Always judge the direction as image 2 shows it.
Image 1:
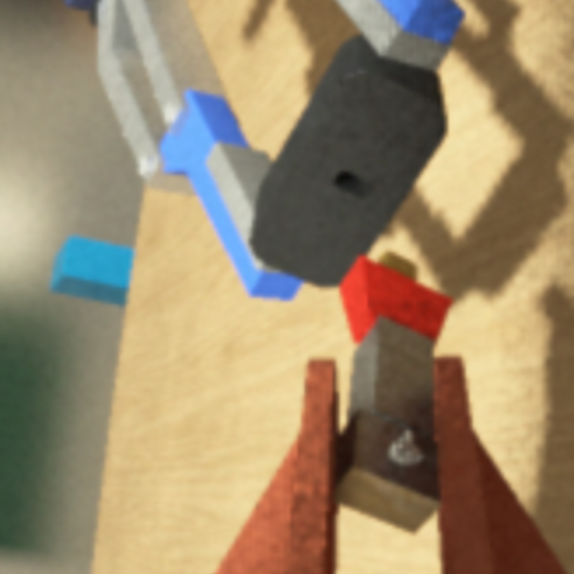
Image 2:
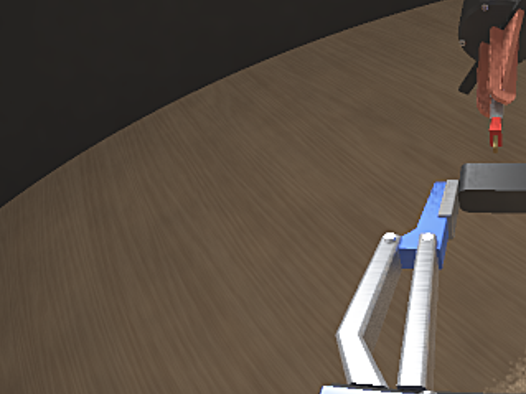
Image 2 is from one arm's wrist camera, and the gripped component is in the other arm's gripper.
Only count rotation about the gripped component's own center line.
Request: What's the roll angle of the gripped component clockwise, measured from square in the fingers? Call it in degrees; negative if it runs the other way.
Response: -30.6

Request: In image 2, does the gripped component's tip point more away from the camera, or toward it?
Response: toward
